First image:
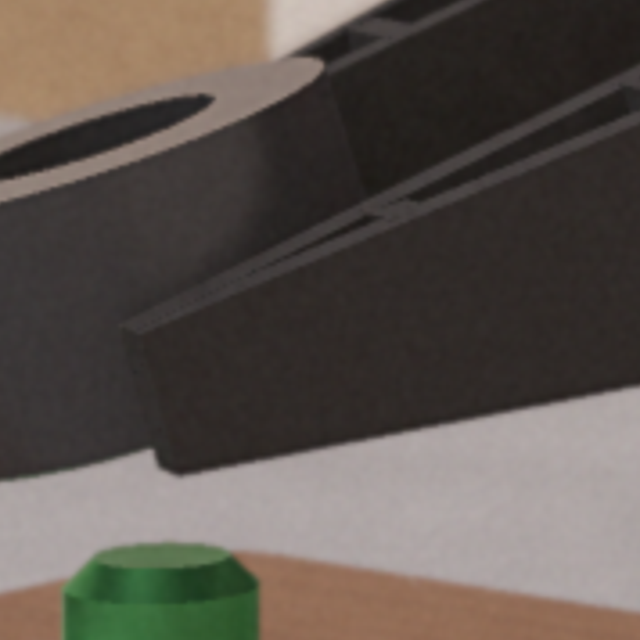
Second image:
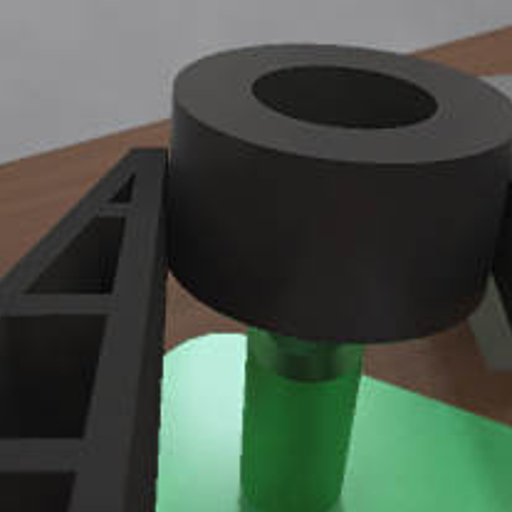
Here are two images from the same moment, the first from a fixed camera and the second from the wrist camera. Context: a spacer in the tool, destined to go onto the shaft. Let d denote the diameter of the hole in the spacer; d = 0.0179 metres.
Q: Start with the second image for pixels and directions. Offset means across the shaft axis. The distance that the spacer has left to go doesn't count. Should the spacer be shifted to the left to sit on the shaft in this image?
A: Yes
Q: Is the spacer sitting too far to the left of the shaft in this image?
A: No
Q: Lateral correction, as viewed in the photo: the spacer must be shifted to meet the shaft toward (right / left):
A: Left
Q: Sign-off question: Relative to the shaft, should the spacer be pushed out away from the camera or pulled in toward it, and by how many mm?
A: Out away from the camera, 0.7 mm
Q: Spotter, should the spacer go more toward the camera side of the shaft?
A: No
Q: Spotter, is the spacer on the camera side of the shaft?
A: Yes
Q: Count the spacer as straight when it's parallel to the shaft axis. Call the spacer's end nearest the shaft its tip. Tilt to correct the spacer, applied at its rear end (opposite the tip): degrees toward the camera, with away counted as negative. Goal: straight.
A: 18°
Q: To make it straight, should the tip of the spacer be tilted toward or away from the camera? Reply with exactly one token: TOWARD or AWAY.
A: AWAY
